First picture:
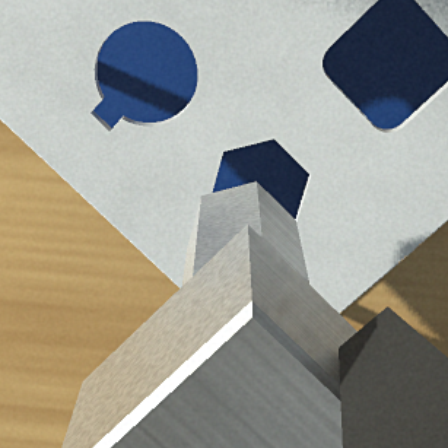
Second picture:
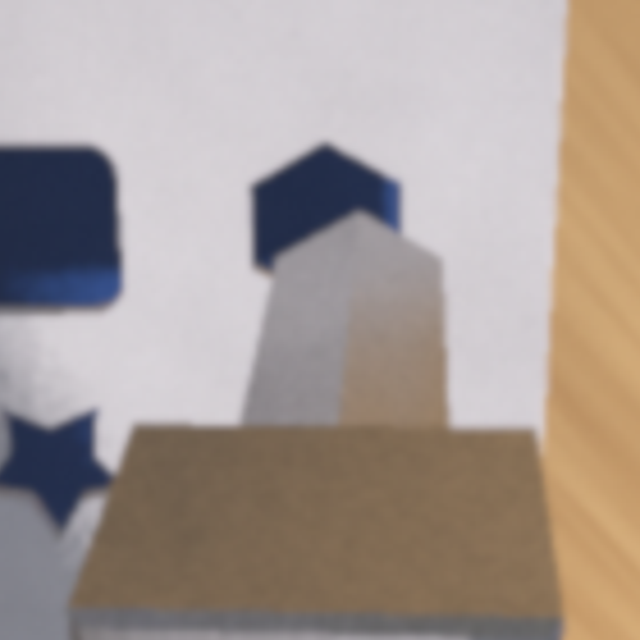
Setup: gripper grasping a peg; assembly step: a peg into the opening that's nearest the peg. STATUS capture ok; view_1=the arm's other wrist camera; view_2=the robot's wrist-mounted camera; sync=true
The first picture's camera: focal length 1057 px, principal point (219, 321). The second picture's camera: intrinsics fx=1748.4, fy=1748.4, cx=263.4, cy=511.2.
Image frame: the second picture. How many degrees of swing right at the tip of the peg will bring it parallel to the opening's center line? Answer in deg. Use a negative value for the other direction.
-3

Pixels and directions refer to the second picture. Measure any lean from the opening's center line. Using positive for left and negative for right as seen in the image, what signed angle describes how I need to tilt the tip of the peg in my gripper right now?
3°

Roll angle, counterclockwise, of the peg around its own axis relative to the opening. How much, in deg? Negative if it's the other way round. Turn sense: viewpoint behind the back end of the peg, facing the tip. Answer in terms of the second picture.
0

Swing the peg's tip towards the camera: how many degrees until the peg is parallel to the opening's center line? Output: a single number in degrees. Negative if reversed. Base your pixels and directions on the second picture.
0

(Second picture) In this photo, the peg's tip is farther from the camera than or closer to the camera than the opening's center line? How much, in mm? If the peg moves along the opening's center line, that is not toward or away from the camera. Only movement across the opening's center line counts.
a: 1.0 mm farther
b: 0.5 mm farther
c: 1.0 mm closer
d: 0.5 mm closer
a
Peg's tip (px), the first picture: (241, 234)
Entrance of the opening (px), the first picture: (260, 188)
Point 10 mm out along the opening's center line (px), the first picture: (259, 201)
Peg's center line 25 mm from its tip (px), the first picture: (242, 274)
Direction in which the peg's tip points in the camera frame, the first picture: [0.01, -0.36, 0.93]
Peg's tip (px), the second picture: (359, 303)
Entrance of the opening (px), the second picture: (325, 226)
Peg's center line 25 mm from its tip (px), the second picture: (352, 384)
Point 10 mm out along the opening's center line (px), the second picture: (326, 251)
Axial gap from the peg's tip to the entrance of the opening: 27.0 mm
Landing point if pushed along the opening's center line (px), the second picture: (354, 232)
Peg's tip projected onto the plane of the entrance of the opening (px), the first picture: (245, 196)

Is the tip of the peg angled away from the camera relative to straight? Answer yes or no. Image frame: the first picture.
yes

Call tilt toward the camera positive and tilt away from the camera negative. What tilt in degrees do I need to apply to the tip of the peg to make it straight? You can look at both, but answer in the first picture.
+2°
